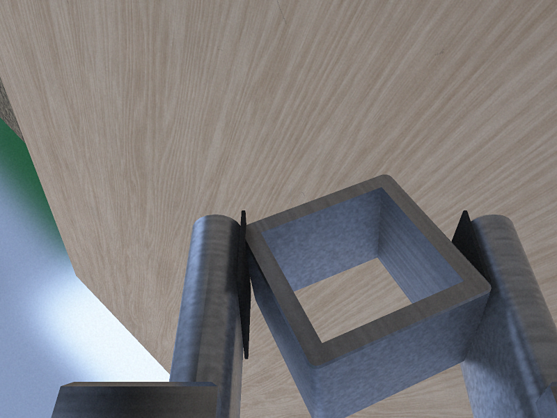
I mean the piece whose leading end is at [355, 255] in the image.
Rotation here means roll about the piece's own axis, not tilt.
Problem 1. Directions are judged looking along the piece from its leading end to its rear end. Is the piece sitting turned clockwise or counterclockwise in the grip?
counterclockwise

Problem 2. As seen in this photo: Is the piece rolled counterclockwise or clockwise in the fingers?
counterclockwise

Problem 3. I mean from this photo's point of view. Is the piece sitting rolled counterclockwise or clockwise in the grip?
counterclockwise

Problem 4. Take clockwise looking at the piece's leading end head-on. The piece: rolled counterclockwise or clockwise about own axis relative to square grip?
counterclockwise
